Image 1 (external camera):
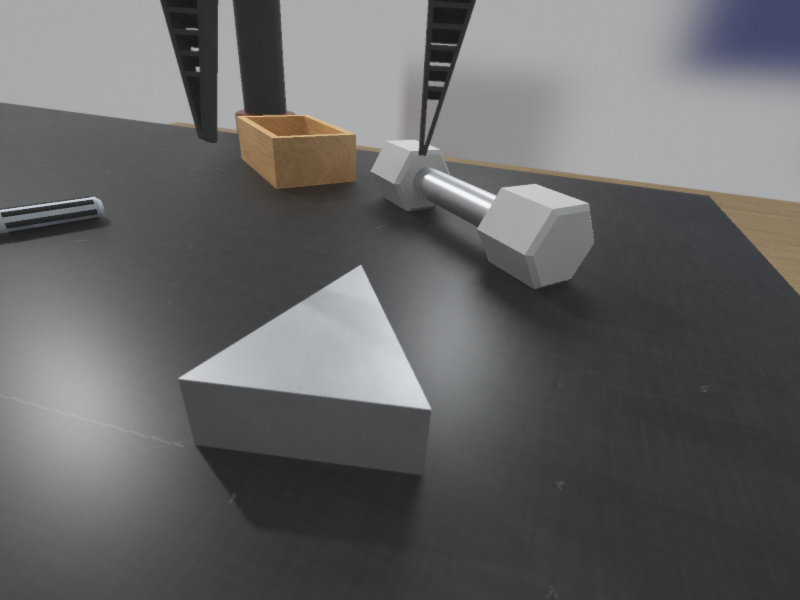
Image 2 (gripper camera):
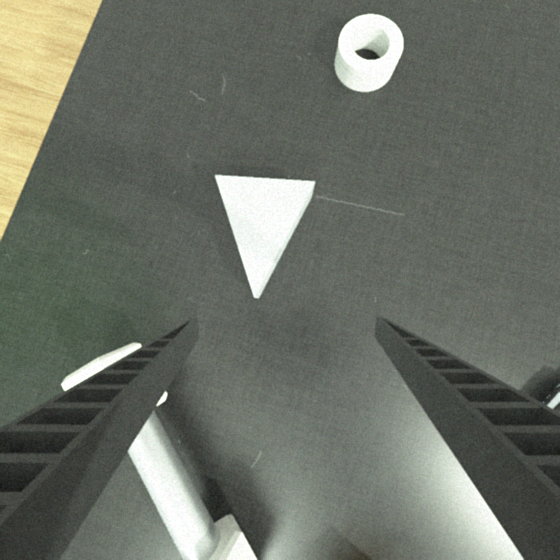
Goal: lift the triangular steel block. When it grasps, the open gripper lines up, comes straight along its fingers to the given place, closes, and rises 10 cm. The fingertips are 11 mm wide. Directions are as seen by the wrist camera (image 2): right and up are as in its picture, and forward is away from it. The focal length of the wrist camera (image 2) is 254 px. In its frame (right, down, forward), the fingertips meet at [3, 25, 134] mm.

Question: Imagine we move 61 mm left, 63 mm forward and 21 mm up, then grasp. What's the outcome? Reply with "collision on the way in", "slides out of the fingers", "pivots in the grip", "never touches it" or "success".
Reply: collision on the way in

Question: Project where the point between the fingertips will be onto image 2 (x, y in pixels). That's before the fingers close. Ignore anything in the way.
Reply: [205, 285]

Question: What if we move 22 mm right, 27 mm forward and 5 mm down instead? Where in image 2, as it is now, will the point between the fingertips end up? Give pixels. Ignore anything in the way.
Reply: [319, 327]

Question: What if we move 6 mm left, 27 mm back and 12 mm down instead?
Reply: [272, 368]

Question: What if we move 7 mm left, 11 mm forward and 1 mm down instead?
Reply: [272, 326]

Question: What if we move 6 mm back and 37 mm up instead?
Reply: [286, 255]

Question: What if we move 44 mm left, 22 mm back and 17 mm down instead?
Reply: [187, 376]

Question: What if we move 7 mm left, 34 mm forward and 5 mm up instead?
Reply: [275, 310]

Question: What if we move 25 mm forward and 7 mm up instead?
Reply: [285, 308]

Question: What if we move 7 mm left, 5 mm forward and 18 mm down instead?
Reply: [272, 358]
